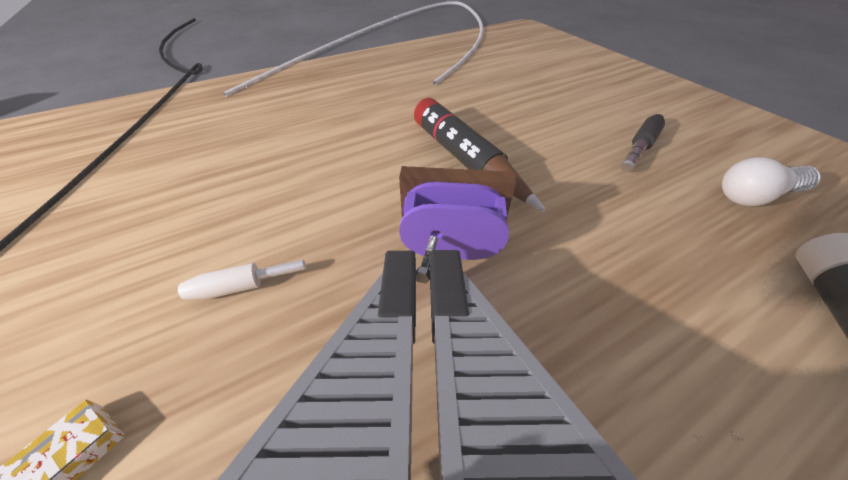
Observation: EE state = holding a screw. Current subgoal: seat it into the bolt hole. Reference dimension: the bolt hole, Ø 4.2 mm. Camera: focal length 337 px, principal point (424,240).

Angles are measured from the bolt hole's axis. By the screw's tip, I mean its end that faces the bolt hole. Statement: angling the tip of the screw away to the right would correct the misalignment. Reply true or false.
false

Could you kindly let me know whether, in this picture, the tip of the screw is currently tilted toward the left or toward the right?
The tip is tilted toward the right.

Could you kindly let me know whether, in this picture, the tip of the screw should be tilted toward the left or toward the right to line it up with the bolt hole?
The tip should be tilted toward the left.

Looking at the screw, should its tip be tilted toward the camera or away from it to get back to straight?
toward

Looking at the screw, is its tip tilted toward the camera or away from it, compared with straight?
away

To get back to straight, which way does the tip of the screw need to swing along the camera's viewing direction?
Toward the camera
